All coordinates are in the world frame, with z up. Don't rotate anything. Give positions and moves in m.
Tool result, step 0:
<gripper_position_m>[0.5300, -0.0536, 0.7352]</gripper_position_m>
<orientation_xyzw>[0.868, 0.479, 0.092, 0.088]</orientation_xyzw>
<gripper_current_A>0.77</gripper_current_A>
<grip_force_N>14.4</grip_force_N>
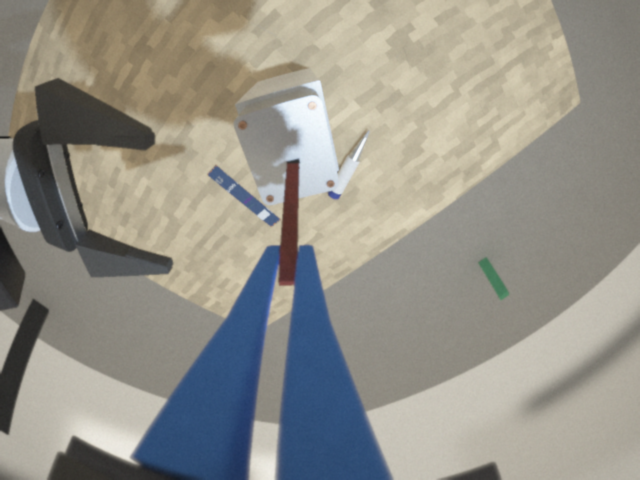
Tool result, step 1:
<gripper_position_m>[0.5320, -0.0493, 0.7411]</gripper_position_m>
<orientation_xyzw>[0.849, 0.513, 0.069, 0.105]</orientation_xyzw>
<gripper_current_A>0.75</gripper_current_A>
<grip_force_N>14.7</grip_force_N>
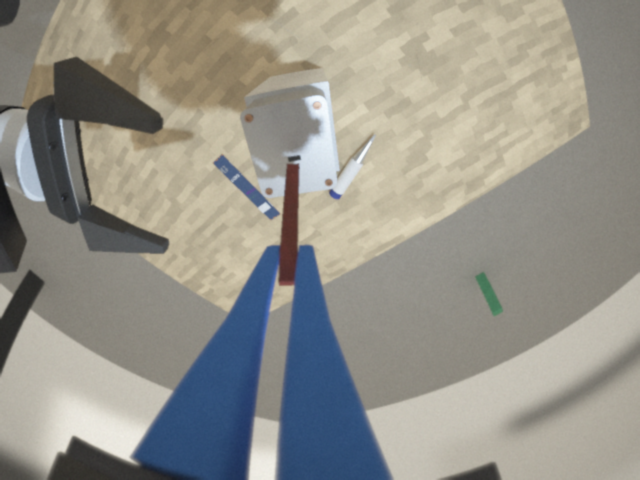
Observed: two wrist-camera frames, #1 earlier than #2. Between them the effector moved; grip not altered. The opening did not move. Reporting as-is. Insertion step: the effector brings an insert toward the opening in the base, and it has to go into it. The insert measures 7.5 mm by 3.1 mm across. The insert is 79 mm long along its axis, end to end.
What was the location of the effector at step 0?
[0.5300, -0.0536, 0.7352]
